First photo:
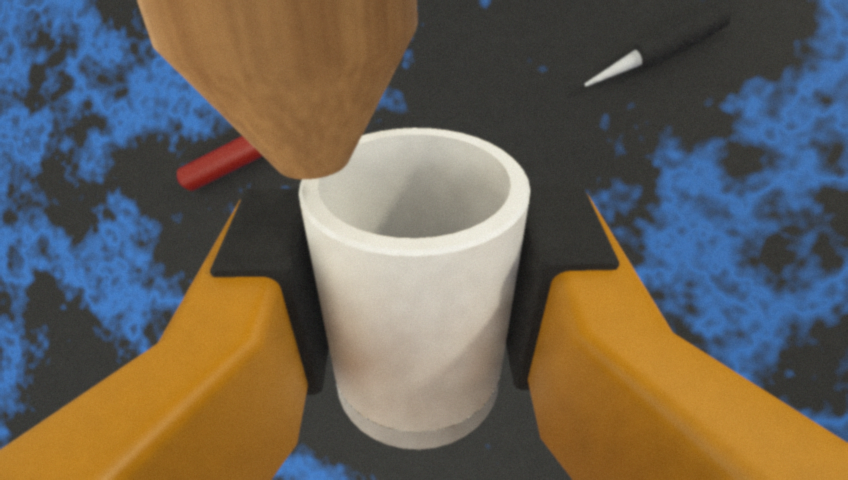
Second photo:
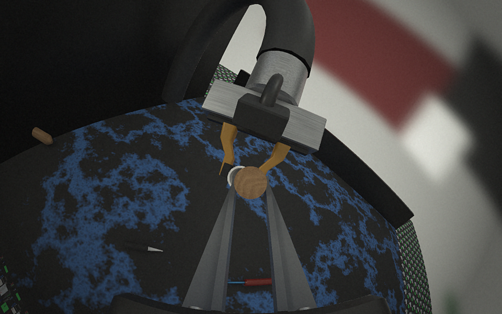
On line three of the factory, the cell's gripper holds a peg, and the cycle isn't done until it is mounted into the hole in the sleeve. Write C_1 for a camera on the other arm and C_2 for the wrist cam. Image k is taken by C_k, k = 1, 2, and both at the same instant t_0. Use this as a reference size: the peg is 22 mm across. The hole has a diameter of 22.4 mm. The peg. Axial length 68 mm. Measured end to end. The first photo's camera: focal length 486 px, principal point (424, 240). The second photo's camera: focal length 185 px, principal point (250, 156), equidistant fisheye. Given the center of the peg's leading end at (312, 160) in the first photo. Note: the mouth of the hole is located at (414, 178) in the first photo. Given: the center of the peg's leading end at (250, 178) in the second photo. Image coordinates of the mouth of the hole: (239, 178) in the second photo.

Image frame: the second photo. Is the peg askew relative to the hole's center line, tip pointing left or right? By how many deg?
0 degrees
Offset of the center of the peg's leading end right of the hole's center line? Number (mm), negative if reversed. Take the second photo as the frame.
11
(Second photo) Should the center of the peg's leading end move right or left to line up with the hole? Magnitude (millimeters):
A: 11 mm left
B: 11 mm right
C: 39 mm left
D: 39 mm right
A
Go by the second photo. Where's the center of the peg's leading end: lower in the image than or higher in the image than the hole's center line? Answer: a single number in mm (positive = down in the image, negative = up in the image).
0
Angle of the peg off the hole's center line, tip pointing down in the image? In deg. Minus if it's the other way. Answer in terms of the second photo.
-1
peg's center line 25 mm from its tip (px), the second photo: (250, 179)
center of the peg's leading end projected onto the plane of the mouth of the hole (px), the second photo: (250, 178)
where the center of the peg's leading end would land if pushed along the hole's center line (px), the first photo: (319, 201)
